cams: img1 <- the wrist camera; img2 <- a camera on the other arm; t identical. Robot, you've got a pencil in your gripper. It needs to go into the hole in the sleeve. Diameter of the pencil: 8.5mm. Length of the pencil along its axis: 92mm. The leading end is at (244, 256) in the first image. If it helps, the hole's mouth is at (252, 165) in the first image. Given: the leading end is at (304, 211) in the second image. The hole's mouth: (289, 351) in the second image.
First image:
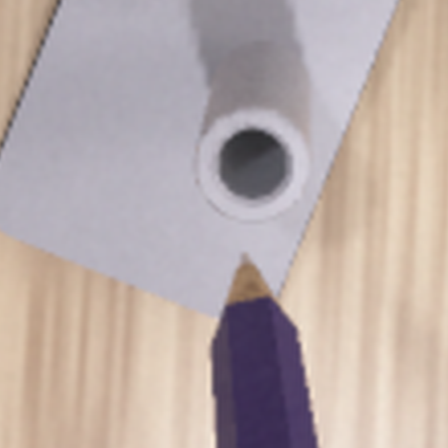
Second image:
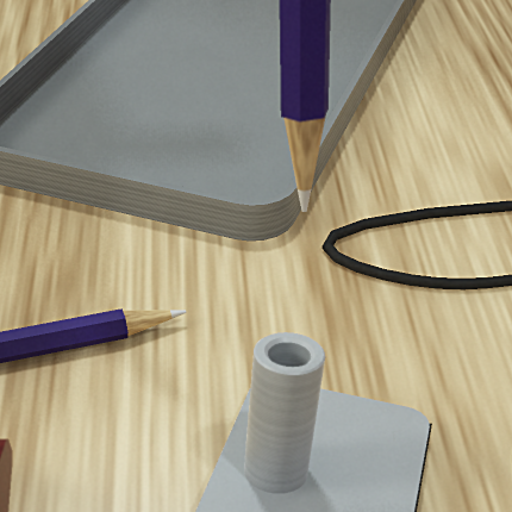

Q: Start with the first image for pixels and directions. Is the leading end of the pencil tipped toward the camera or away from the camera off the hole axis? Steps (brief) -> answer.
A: If it were straight, the pencil would be seen about 22° from end-on
It's seen about 24° from end-on
Its back end leans 24 - 22 = 2° away from the camera, so its leading end points toward the camera
Answer: toward

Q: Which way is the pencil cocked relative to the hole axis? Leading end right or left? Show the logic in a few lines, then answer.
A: Leading end at (244, 256)
30 mm back along its center line: (261, 404)
If it were straight, that would be at (228, 389)
The difference has a component of 34.7 px right
At about 11.41 px/mm, that's 34.7 / 11.41 = 3.0 mm
Its back end leans asin(3.0 / 30) = 6° that way, so its leading end points left
Answer: left

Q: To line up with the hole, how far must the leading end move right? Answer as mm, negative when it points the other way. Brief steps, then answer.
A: Leading end at (244, 256), hole at (252, 165)
Gap along the axis ≈ 32.1 mm
Pushed straight in, it lands at (256, 158)
Its miss has a component of 3.5 px right
Scale that way ≈ 7.84 px/mm
Offset = 3.5 / 7.84 = 0.4 mm
Answer: -0.4

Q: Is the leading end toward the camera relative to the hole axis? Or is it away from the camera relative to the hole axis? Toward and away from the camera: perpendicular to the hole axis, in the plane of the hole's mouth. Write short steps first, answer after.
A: The first image: leading end at (244, 256), hole at (252, 165)
The second image: leading end at (304, 211), hole at (289, 351)
Let g be the gap along the axis, d the offset away from the first image's camera, and s the offset to the right in the first image
s ≈ 0.5 mm
In the first image it looks 9.3 mm out along the axis: 0.32 g + 0.95 d = 9.3
In the second image it looks 25.6 mm out along the axis: 0.82 g + 0.57 d - 0.06 s = 25.6
Solving: g = 31.9 mm, d = -1.0 mm
Answer: toward
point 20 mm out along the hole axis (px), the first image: (244, 223)
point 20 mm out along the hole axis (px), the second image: (299, 266)
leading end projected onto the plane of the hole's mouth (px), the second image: (287, 354)
